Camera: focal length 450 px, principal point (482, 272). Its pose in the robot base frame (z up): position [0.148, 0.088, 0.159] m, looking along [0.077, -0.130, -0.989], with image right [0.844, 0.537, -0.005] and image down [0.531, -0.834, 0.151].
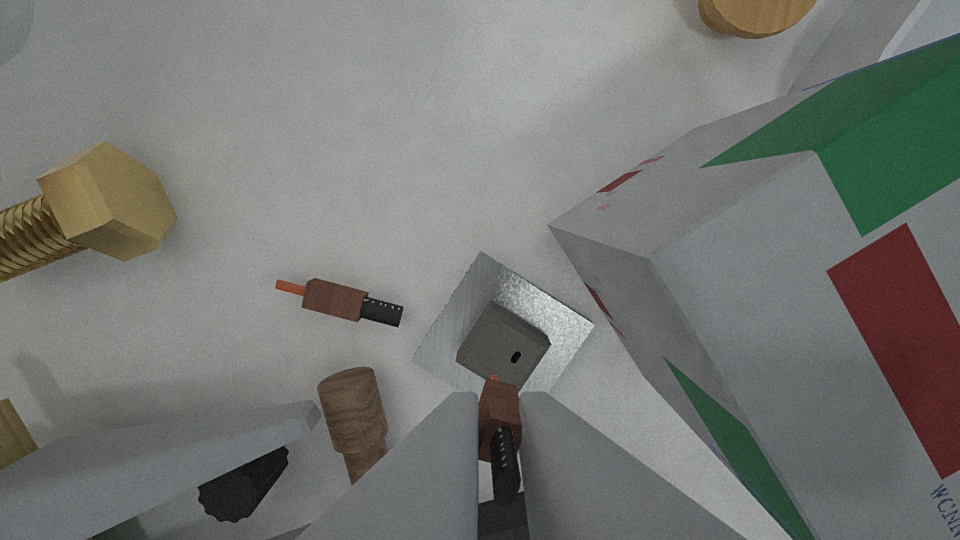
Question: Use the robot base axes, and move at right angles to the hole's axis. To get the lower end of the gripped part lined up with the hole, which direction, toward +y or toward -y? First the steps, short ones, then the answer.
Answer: Move to the right ≈ 7.4 mm, along [0.77, 0.64, 0.00]
Move further from the camera ≈ 3.3 mm, along [0.64, -0.77, 0.00]
y: 7.4 × 0.64 + 3.3 × -0.77 = 2.2 mm
=> +y
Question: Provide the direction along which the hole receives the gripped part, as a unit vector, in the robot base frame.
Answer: [0.00, 0.00, -1.00]
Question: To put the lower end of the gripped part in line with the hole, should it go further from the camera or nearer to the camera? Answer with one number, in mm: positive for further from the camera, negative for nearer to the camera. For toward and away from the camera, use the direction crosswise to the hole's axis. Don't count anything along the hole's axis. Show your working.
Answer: Tip at (493, 380), hole at (515, 357)
Gap along the axis ≈ 25.0 mm
Pushed straight in, it lands at (491, 350)
Its miss has a component of 9.8 px nearer to the camera
Scale that way ≈ 2.96 px/mm
Offset = 9.8 / 2.96 = 3.3 mm
=> 3.3
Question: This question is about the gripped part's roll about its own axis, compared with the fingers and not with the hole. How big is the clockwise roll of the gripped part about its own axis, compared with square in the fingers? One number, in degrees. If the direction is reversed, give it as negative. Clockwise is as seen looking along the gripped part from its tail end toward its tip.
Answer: 17
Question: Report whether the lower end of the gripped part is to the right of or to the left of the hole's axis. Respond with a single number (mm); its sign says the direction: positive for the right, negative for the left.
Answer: -7.4
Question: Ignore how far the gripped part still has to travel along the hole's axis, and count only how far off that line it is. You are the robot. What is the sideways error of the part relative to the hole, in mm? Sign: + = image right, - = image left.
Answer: -7.4 mm
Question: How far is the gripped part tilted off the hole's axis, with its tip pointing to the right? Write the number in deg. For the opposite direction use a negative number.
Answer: -2
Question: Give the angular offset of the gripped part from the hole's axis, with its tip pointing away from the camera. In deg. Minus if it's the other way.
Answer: -2
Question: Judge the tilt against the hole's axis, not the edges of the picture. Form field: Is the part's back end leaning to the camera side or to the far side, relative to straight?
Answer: The back end leans 2° to the far side.
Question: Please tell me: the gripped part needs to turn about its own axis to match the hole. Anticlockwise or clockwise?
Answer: Clockwise
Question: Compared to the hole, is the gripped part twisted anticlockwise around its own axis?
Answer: Yes
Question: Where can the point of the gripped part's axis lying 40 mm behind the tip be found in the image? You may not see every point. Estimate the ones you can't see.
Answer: (504, 469)
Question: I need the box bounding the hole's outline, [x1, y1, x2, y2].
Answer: [510, 351, 520, 362]
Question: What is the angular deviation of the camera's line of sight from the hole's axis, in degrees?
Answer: 20°
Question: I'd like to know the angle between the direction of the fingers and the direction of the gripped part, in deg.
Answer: 2°
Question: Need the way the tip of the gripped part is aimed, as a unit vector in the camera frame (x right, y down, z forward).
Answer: [-0.03, -0.17, 0.98]
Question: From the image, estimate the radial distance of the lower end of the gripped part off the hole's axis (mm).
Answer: 8.1 mm
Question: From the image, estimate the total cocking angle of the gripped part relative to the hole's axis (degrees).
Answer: 2°
